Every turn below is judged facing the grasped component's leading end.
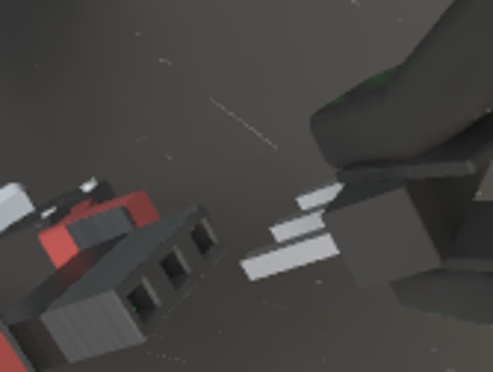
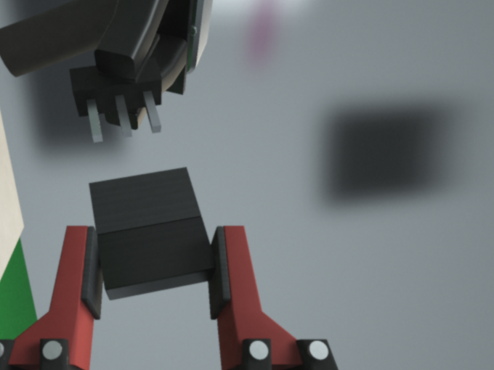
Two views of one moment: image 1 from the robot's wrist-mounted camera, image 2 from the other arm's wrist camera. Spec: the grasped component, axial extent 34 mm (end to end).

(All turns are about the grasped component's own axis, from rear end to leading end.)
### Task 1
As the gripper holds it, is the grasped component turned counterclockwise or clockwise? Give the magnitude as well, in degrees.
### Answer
0°
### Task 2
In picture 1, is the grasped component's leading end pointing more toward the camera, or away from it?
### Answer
Away
